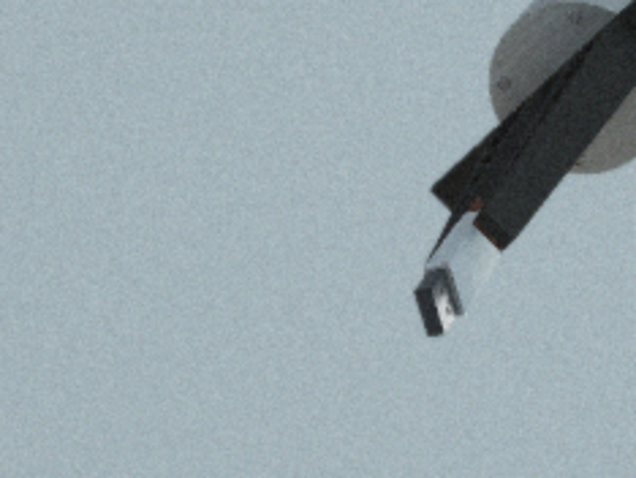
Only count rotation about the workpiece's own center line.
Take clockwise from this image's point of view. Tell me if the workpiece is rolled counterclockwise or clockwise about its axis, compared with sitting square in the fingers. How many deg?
clockwise, 30°
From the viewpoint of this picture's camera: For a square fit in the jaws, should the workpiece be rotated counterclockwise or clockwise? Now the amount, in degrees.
counterclockwise, 30°
